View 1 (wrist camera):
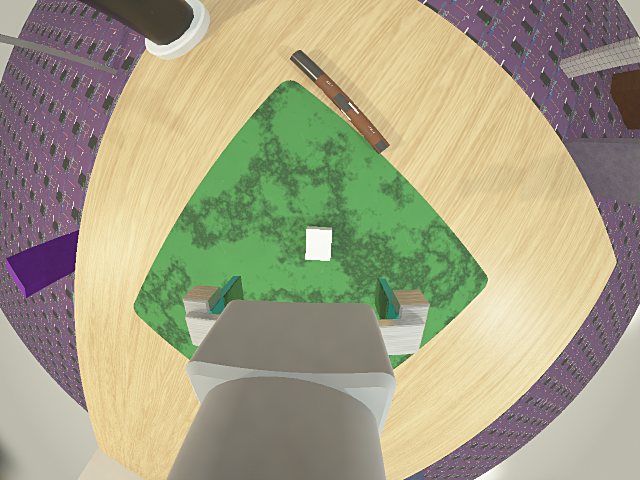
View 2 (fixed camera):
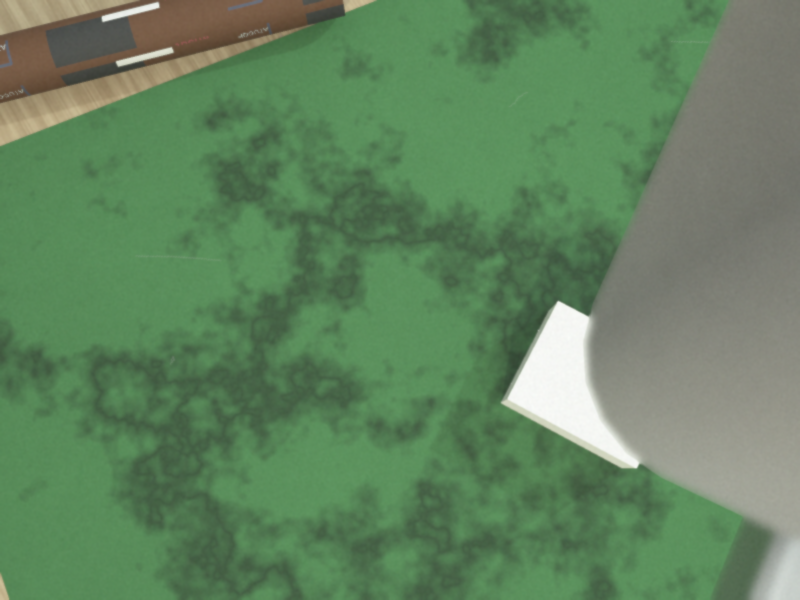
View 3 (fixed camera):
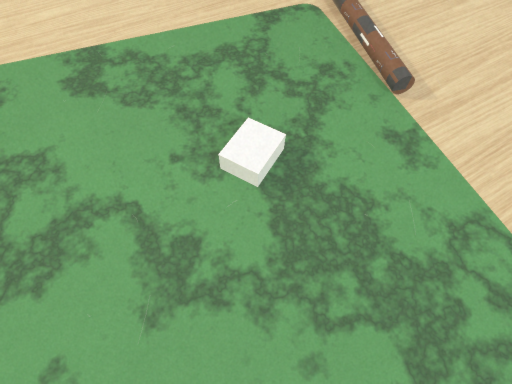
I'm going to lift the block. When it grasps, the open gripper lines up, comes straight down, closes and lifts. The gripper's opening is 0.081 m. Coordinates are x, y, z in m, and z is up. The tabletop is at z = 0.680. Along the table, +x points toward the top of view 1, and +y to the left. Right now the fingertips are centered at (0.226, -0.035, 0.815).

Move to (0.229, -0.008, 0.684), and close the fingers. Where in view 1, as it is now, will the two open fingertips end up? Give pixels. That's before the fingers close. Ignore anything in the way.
(255, 233) and (328, 233)

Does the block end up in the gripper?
No.
